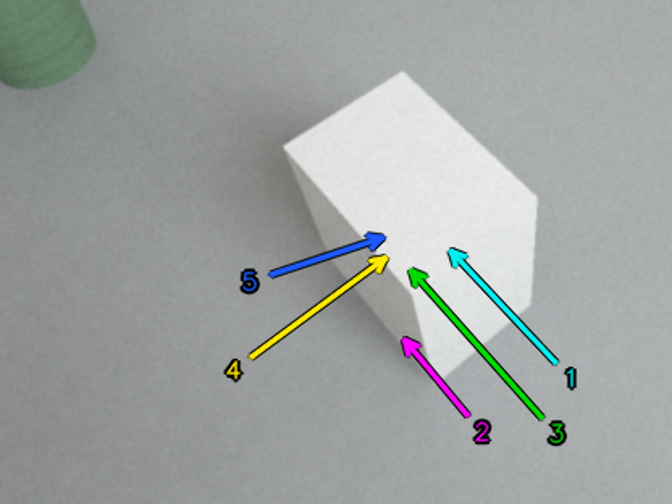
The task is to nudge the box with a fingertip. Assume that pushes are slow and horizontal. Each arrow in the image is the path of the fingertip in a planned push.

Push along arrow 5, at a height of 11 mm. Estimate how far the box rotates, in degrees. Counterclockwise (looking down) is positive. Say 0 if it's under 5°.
-29
